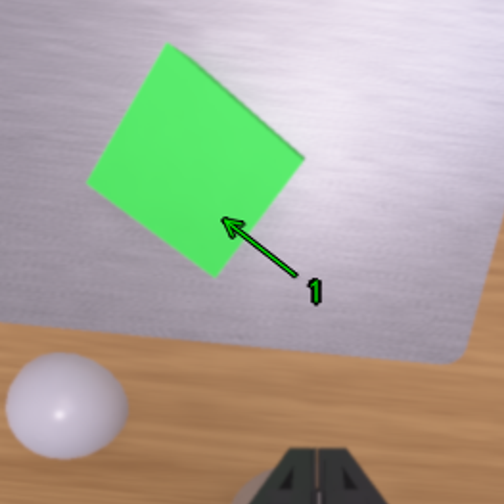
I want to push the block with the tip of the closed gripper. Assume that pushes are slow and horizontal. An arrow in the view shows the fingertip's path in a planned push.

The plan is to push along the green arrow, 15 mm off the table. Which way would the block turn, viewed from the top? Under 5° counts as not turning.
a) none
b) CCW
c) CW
c
